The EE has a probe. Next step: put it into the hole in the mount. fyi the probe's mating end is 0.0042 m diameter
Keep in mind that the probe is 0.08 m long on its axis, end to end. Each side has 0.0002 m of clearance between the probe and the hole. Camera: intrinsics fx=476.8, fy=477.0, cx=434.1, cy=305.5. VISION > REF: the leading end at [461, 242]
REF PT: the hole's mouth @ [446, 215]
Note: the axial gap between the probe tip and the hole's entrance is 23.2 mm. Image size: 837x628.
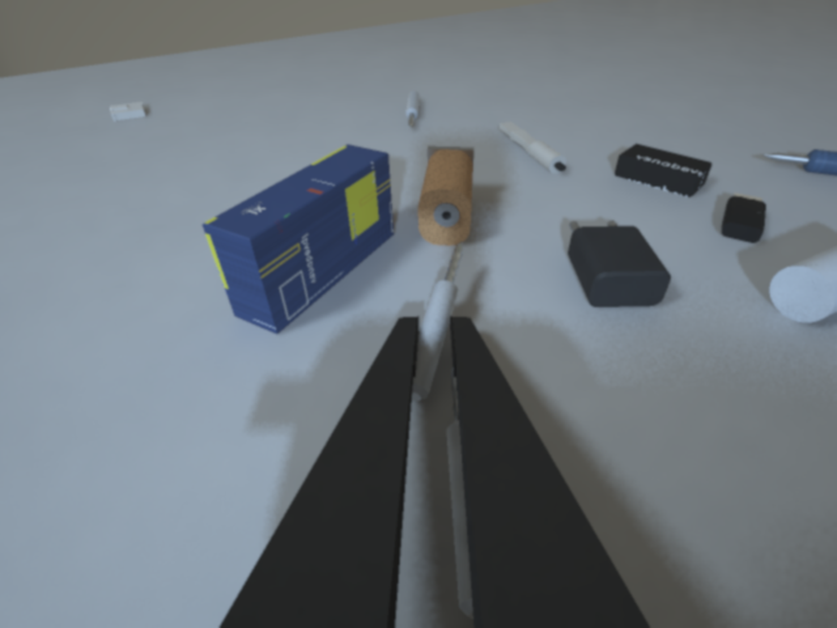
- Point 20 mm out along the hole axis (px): [443, 237]
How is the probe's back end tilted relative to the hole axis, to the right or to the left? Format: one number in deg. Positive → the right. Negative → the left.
-8
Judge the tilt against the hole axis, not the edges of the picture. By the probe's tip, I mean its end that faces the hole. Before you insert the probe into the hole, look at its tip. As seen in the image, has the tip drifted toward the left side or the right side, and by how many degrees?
The right side, 8 degrees
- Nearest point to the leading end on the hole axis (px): [443, 241]
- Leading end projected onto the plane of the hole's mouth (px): [463, 216]
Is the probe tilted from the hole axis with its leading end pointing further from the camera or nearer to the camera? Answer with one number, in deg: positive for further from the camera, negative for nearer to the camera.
-9
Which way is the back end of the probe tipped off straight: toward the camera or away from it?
The back end is tipped away from the camera.
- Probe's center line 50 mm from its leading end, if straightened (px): [455, 315]
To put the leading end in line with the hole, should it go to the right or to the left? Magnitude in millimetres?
Left, 8.0 mm
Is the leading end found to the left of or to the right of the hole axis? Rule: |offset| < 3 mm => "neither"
Right
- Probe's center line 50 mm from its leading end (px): [434, 328]
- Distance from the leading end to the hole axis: 8.0 mm
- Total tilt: 13°
